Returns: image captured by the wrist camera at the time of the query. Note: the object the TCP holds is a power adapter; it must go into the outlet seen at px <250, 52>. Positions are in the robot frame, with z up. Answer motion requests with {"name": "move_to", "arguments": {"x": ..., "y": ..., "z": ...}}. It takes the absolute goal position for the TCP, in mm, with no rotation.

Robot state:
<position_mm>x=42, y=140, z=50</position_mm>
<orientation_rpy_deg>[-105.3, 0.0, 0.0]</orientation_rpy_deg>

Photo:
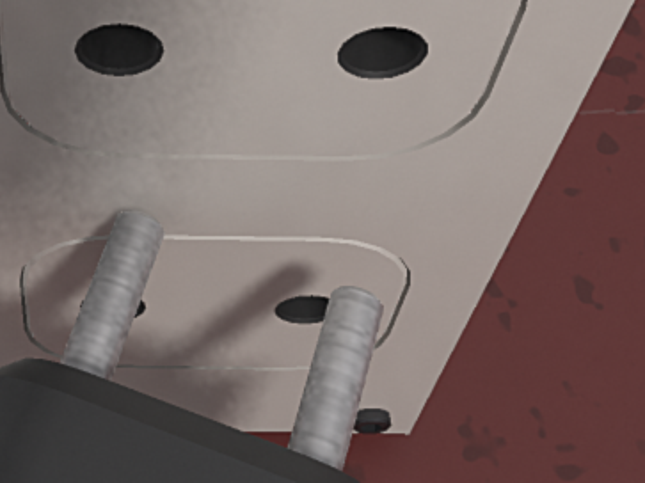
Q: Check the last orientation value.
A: [-105.3, 0.0, 0.0]
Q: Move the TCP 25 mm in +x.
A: {"name": "move_to", "arguments": {"x": 67, "y": 140, "z": 50}}
